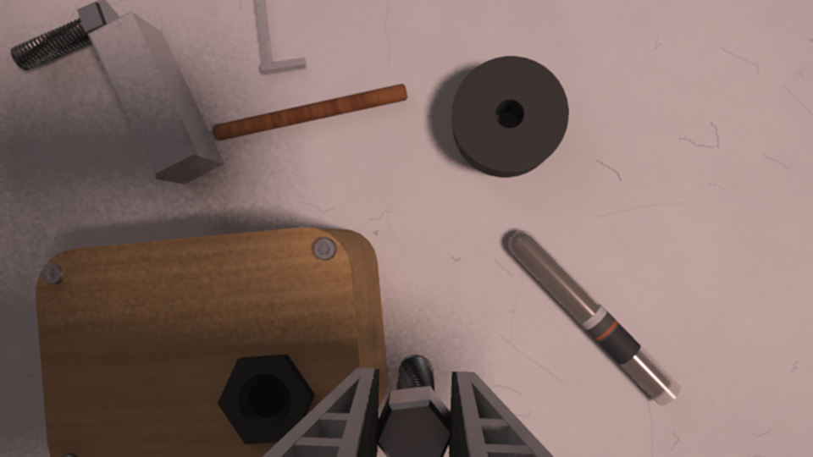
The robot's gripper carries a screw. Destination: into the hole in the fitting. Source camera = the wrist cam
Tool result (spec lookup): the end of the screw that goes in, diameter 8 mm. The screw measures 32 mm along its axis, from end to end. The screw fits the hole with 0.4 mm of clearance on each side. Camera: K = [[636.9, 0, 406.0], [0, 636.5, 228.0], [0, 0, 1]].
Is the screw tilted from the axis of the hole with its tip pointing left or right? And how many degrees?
Left, 3°
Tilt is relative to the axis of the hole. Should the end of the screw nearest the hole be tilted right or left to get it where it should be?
right
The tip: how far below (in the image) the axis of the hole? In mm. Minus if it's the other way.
-7.7
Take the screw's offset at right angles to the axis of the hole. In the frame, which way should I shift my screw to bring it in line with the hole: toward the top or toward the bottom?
bottom
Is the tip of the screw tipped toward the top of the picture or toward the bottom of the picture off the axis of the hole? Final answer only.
Up
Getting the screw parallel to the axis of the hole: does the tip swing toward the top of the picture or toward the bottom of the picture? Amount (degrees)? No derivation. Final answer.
Down, 8°
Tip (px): (416, 370)
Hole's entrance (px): (264, 400)
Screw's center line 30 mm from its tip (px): (414, 431)
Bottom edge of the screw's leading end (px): (416, 387)
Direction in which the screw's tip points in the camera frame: [0.03, -0.14, 0.99]
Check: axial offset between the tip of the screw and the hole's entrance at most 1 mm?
Yes
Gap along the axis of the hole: 0.7 mm
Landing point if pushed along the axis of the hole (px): (416, 369)
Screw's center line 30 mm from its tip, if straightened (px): (404, 406)
